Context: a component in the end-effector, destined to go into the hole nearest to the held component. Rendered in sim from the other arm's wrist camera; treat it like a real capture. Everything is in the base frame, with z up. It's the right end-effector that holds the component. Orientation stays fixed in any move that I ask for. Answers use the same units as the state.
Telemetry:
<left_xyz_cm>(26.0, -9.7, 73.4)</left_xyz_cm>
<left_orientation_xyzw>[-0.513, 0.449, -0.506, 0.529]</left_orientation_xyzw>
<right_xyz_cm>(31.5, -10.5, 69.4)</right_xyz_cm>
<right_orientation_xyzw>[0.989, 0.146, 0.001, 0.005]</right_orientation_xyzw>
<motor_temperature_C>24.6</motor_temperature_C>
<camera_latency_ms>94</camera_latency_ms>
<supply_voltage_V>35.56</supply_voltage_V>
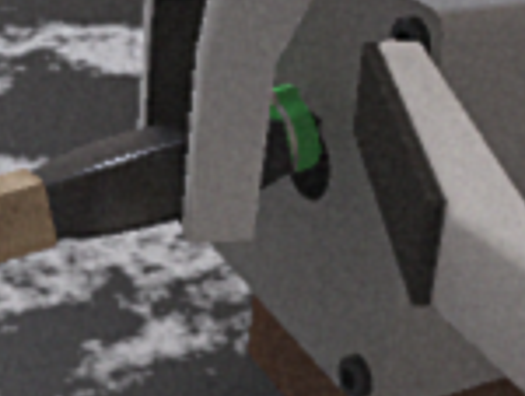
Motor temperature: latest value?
24.6 C
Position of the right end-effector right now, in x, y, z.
(31.5, -10.5, 69.4)
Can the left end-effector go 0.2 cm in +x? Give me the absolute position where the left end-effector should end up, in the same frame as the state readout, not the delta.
(26.2, -9.7, 73.4)
